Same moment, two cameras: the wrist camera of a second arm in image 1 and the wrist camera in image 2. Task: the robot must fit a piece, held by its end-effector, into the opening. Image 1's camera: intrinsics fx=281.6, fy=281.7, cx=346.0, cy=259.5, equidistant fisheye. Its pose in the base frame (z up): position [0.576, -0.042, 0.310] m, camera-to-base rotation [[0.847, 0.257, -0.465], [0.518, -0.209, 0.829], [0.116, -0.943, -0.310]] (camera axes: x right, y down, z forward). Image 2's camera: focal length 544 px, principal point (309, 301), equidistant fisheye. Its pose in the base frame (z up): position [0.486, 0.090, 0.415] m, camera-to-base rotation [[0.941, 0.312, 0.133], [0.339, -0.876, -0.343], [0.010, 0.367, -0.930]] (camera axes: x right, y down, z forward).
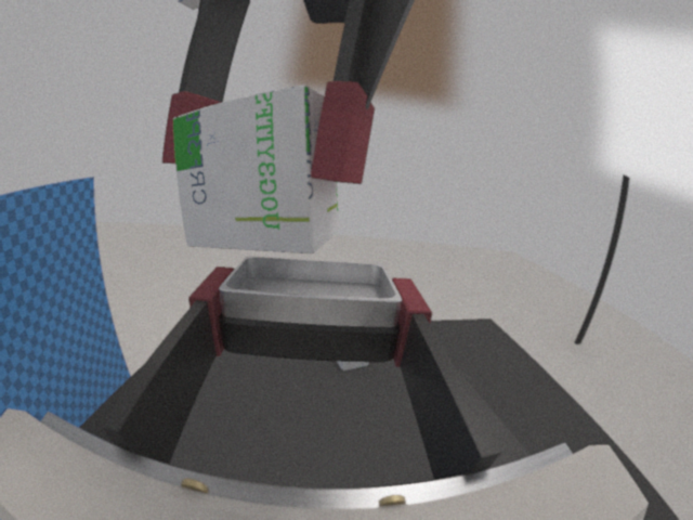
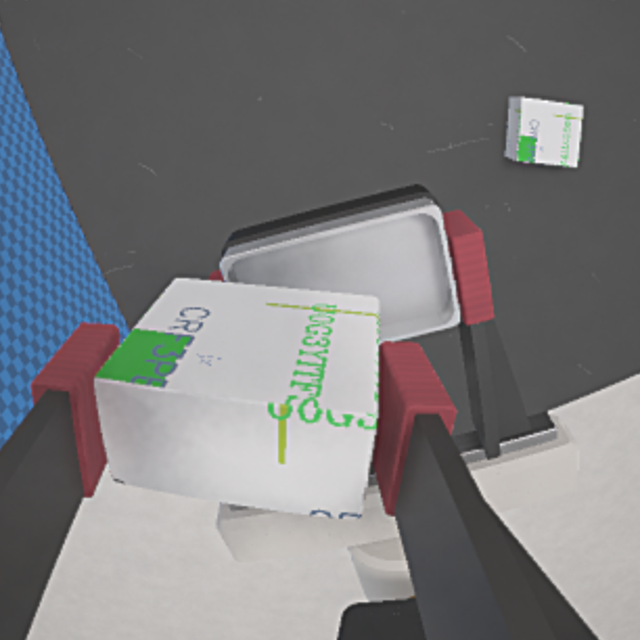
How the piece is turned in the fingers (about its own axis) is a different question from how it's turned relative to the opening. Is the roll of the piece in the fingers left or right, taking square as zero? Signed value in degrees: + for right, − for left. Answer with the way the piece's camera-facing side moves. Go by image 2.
-2
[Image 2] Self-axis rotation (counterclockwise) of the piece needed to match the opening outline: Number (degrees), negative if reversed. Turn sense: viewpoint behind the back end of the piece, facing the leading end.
+18
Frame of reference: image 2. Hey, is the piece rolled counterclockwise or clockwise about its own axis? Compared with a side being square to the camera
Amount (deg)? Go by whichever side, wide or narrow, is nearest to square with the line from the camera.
counterclockwise, 17°
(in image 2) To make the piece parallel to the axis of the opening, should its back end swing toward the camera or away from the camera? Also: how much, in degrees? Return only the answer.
toward, 4°
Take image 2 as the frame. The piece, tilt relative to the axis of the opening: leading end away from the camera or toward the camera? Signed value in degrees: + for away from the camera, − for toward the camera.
-4
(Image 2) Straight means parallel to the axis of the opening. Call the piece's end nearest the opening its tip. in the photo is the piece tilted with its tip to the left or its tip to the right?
right
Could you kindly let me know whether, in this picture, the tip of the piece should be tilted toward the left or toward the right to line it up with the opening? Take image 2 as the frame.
The tip should be tilted toward the left.
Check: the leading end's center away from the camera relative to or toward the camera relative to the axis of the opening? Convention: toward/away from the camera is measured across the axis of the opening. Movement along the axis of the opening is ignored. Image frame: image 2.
away
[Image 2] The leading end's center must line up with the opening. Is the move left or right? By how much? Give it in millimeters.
right, 19.1 mm
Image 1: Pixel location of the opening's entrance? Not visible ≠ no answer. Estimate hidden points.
(312, 275)
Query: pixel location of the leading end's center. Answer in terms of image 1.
(260, 238)
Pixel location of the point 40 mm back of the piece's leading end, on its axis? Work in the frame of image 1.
(251, 131)
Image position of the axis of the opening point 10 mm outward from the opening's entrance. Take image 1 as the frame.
(313, 250)
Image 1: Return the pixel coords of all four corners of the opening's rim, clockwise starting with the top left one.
(248, 256), (381, 264), (398, 298), (222, 287)
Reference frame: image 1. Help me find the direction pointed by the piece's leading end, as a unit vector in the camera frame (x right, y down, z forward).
[0.03, 0.94, 0.35]
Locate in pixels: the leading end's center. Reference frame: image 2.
(273, 333)
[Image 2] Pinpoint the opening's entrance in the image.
(343, 293)
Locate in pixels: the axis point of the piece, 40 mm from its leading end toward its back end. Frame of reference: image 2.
(238, 426)
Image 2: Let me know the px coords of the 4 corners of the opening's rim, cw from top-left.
(223, 263), (435, 209), (456, 322), (259, 368)
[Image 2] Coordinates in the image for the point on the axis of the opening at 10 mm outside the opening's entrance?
(345, 306)
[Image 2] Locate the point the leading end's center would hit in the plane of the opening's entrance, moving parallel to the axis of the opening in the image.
(276, 313)
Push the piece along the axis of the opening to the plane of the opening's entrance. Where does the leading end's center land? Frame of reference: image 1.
(260, 272)
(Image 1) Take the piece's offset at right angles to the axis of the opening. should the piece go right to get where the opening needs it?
yes
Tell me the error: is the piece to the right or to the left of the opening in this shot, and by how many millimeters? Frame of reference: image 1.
To the left, 20.4 millimeters
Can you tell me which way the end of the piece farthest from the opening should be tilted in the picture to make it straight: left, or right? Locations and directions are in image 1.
Right
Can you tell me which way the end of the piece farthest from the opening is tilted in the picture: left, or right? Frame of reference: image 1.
Left
